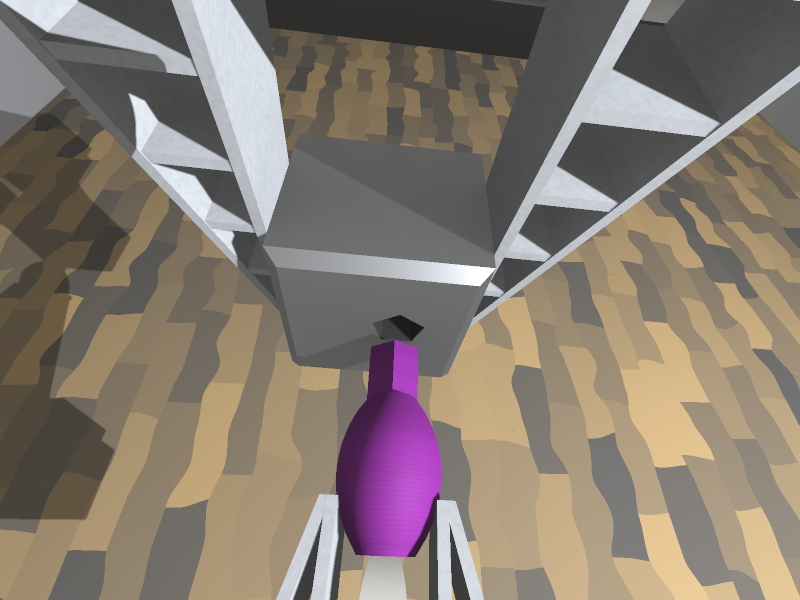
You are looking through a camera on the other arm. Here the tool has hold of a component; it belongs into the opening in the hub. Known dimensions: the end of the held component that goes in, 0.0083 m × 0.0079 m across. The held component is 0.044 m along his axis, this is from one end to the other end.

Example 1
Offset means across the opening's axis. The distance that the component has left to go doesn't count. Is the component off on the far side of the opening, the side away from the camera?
Yes
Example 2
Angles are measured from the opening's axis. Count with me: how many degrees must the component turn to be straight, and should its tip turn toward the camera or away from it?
4 degrees, away from the camera.
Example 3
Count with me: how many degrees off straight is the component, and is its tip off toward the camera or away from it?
4 degrees, toward the camera.
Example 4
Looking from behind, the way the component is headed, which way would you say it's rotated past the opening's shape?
Counterclockwise.
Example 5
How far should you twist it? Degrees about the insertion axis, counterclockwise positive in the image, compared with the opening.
-5
